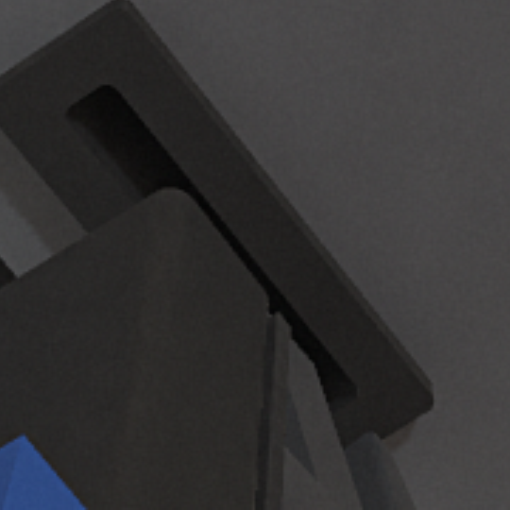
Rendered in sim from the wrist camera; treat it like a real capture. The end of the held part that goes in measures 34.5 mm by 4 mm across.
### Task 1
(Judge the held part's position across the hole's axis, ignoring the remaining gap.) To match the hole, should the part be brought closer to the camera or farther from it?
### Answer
Closer
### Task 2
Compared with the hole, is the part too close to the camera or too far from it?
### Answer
Too far
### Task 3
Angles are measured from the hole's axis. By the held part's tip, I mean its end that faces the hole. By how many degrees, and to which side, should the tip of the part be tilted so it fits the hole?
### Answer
9° to the right
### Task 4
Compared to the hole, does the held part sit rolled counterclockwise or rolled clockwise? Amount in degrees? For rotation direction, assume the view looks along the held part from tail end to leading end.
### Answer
Counterclockwise, 1°
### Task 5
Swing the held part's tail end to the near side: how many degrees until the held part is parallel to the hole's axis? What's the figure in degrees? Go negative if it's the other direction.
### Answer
-1
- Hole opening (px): (216, 258)
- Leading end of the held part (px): (268, 347)
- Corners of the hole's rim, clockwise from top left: (59, 112), (109, 79), (363, 394), (315, 424)
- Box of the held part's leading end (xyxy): [131, 201, 394, 484]
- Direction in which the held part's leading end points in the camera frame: [-0.20, -0.26, 0.94]
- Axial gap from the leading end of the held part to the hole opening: 2.6 mm
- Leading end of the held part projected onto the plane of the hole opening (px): (267, 330)
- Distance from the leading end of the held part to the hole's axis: 7.9 mm
